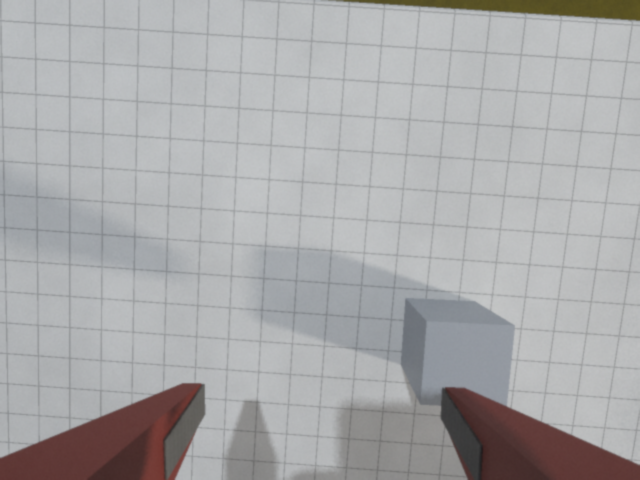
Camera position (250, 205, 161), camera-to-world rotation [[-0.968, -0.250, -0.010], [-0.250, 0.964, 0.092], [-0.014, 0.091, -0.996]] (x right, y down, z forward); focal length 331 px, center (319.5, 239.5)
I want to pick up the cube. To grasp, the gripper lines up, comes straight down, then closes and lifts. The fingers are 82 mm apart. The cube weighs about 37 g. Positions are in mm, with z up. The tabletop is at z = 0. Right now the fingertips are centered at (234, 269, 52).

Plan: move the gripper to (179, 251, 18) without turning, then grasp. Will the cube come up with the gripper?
Yes

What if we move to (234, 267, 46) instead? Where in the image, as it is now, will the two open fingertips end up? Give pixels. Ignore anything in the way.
(212, 383) and (437, 387)

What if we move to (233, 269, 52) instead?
(206, 399) and (442, 403)

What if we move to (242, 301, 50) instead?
(165, 471) and (392, 475)
